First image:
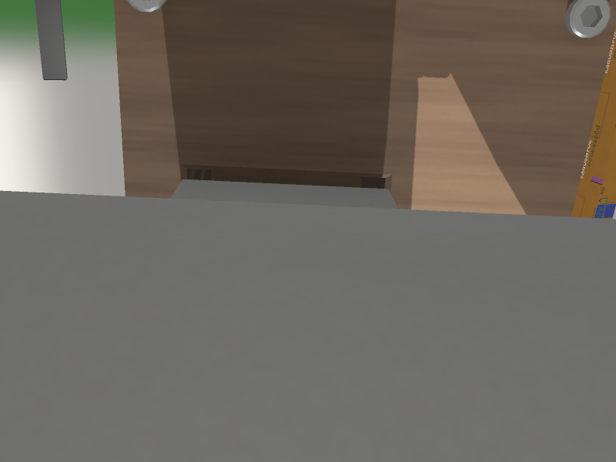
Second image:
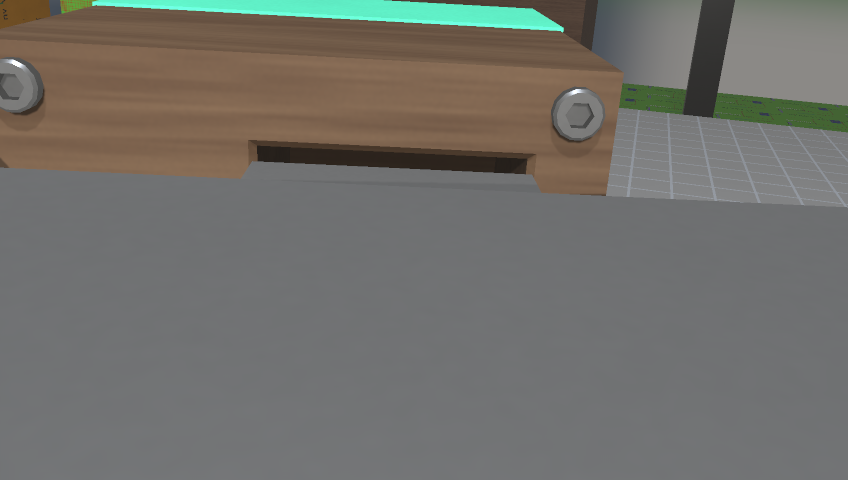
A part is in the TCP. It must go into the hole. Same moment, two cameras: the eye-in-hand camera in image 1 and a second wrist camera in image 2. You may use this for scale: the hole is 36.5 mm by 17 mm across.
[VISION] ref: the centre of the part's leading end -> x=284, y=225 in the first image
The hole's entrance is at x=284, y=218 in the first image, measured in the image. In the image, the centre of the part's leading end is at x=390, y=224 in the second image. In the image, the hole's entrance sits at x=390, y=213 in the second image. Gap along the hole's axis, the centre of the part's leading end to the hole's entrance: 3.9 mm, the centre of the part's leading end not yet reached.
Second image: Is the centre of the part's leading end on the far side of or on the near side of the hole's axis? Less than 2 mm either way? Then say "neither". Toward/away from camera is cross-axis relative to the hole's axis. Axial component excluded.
neither
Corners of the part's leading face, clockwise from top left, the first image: x=190, y=184, x=379, y=193, x=372, y=264, x=191, y=256
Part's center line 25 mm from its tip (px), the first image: x=281, y=288
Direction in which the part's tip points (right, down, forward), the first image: [-0.02, -0.36, 0.93]
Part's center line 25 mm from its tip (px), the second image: x=386, y=308
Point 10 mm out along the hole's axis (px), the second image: x=389, y=240
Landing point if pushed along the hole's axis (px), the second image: x=391, y=214
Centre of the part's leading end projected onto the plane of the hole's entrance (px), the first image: x=284, y=218
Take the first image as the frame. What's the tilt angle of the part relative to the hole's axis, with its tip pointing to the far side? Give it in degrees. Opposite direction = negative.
0
